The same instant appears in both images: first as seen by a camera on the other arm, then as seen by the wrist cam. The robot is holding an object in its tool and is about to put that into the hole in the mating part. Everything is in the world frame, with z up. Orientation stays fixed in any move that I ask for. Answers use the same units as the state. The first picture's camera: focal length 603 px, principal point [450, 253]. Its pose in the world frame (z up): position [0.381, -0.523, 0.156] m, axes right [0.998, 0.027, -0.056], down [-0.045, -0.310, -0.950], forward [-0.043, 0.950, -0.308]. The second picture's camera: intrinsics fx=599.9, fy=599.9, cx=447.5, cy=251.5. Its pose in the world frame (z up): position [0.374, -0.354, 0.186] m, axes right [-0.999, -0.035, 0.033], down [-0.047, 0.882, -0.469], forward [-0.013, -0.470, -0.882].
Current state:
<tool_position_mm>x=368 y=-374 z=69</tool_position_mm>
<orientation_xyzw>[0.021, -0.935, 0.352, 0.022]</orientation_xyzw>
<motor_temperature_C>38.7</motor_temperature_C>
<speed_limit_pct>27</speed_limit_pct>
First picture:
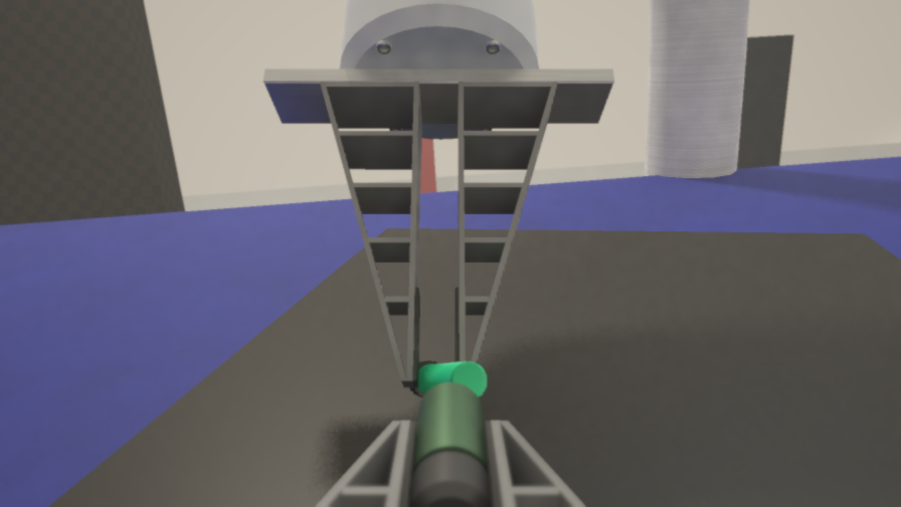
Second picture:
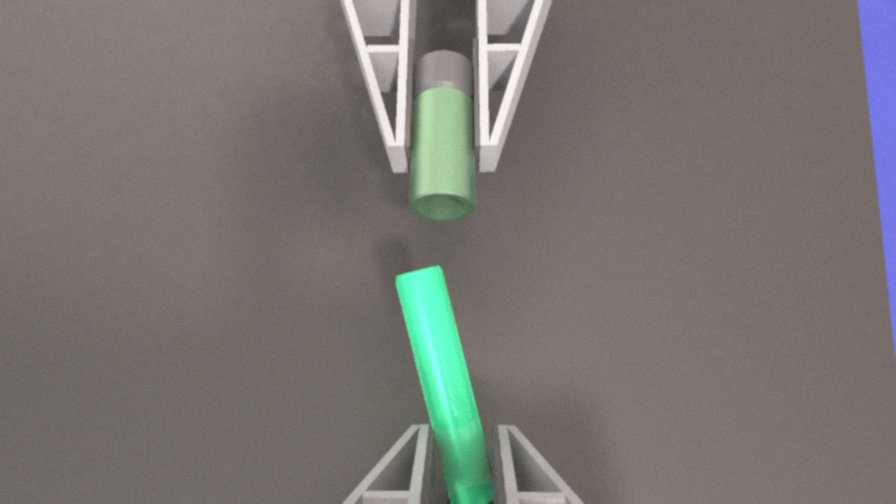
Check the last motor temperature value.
38.7 C
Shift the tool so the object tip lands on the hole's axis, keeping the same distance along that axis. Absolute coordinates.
x=364 y=-374 z=69
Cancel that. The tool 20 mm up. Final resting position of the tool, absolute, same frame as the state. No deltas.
x=368 y=-374 z=89
